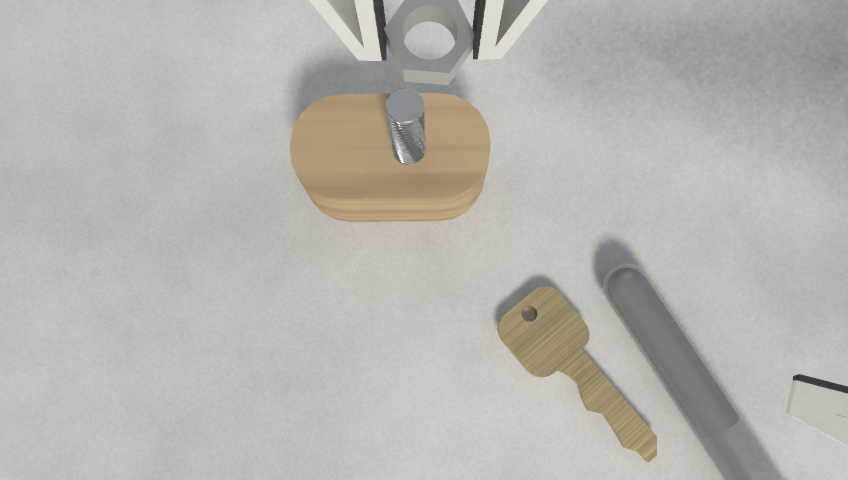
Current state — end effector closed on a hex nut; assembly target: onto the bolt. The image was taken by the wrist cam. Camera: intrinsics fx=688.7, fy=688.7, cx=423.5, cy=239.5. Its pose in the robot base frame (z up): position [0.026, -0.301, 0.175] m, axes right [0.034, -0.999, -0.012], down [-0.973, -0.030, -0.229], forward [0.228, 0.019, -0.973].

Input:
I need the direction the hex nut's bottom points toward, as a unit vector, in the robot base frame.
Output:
[0.16, 0.02, -0.99]
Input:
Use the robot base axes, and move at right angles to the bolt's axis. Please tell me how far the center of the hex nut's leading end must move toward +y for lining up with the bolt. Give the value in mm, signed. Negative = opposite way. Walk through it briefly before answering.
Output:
Move to the right ≈ -5.0 mm, along [0.08, -1.00, 0.00]
Move further from the camera ≈ -0.5 mm, along [1.00, 0.08, 0.00]
y: -5.0 × -1.0 + -0.5 × 0.08 = 5.0 mm
So: 5.0
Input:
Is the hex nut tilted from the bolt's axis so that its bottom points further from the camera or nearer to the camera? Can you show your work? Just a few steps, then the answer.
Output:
If it were straight, the hex nut would be seen about 29° from end-on
It's seen about 20° from end-on
Its tail end leans 29 - 20 = 9° nearer to the camera, so its bottom points further from the camera
So: Further
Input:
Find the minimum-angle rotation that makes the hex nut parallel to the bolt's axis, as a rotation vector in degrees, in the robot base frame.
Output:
[-1, 9, 0]
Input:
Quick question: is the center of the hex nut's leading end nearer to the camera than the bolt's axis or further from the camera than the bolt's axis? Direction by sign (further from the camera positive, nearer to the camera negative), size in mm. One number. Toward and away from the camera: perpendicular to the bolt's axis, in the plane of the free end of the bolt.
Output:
0.5
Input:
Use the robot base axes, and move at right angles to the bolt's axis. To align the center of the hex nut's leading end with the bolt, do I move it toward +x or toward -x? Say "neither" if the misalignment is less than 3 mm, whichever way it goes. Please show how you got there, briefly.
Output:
Move to the right ≈ -5.0 mm, along [0.08, -1.00, 0.00]
Move further from the camera ≈ -0.5 mm, along [1.00, 0.08, 0.00]
x: -5.0 × 0.08 + -0.5 × 1.0 = -0.9 mm
So: neither
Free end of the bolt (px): (404, 104)
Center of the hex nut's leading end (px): (429, 47)
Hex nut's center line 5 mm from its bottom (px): (429, 36)
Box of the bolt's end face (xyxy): [385, 87, 423, 122]
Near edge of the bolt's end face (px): (405, 122)
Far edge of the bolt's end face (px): (404, 87)
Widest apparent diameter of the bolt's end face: 38 px
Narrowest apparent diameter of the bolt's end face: 35 px
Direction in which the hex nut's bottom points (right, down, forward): [-0.01, 0.07, 1.00]
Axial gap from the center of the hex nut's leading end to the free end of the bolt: 21.7 mm
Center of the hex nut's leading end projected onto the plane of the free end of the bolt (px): (429, 101)
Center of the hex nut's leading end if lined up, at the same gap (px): (399, 51)
